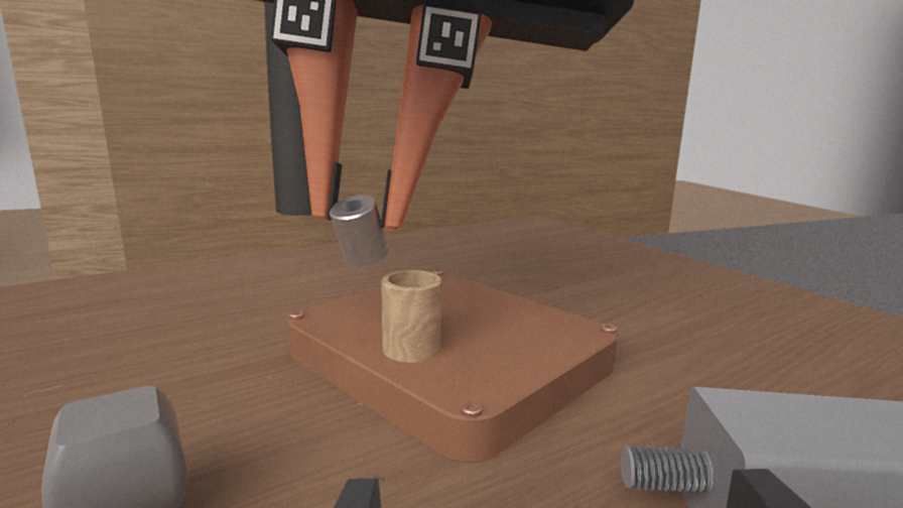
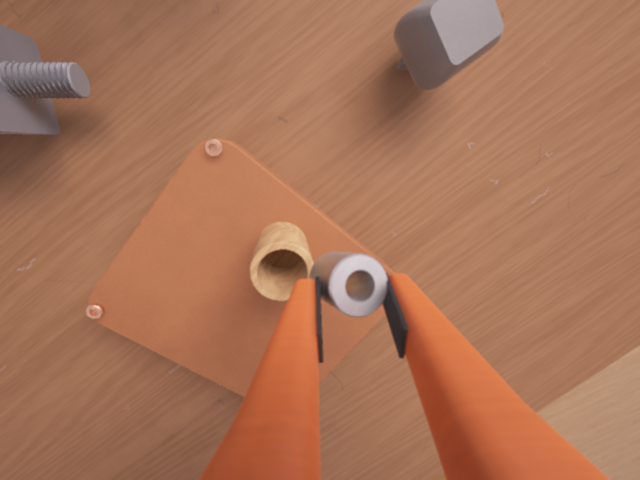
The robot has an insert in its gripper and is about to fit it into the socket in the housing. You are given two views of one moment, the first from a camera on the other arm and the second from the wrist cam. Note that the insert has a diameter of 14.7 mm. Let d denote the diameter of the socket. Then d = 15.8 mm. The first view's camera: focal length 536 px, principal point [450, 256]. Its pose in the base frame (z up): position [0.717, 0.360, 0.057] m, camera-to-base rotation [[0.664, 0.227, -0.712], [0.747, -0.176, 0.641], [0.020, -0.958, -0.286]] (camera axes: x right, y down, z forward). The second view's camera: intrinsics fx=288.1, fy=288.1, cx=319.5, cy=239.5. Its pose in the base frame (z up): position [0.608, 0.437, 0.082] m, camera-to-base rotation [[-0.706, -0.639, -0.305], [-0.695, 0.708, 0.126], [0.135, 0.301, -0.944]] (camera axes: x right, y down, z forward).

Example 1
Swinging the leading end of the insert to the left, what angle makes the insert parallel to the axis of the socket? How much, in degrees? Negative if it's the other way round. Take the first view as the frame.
12

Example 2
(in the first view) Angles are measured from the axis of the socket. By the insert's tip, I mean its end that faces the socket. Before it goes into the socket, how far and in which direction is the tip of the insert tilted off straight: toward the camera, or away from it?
16° away from the camera

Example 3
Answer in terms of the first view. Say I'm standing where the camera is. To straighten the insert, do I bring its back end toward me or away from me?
Away

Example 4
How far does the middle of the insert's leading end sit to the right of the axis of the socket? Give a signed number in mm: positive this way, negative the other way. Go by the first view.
-14.7

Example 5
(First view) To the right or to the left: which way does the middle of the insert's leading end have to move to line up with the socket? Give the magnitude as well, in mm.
14.7 mm right

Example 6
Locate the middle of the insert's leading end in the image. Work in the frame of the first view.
[366, 253]

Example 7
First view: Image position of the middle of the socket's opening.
[411, 279]

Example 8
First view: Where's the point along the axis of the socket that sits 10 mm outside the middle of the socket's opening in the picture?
[411, 250]

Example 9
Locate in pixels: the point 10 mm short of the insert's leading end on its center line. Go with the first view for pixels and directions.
[359, 228]

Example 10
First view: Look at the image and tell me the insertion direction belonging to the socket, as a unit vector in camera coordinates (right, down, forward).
[-0.02, 0.96, 0.29]

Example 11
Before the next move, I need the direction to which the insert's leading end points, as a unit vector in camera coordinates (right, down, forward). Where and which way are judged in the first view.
[0.16, 0.82, 0.55]

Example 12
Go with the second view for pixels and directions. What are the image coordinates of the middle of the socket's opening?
[282, 272]

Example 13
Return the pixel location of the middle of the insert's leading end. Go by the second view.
[334, 277]

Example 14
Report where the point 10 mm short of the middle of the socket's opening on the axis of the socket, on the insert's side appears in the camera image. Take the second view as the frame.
[283, 287]

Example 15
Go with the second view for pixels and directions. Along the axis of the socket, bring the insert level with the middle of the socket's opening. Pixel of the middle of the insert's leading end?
[329, 265]

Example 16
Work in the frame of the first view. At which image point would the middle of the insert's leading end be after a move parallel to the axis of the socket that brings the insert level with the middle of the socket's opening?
[367, 279]
